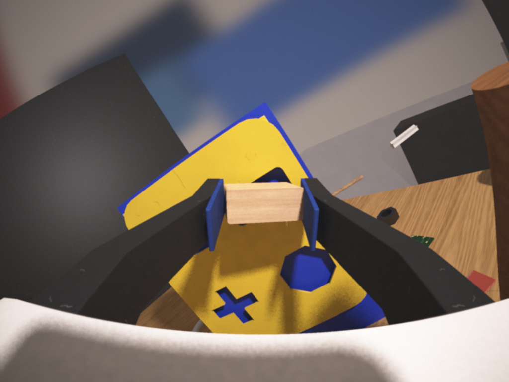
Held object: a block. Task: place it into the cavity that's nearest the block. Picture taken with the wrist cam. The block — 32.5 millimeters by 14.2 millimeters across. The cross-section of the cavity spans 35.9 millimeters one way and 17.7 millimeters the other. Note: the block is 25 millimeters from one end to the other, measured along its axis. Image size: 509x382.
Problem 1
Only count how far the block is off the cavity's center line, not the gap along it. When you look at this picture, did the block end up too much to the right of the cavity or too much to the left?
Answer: left
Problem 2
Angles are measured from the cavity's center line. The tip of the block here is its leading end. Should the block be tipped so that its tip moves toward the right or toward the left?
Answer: Its tip should move toward the right.
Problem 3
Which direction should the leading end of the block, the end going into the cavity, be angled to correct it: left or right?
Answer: right
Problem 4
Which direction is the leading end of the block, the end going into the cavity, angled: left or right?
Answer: left
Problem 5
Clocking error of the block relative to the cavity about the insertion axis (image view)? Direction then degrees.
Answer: CW 33 deg
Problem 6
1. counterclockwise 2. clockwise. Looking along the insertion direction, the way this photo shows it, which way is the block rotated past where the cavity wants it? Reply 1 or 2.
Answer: 2
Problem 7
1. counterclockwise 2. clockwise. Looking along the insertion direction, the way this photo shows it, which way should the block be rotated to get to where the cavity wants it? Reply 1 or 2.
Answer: 1
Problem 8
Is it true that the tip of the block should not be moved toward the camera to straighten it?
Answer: No
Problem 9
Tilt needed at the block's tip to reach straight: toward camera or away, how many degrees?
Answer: Toward, 11°
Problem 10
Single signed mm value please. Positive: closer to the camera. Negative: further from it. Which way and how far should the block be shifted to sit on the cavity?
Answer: -1.3
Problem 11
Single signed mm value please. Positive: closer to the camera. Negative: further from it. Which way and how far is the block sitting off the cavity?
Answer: 1.3
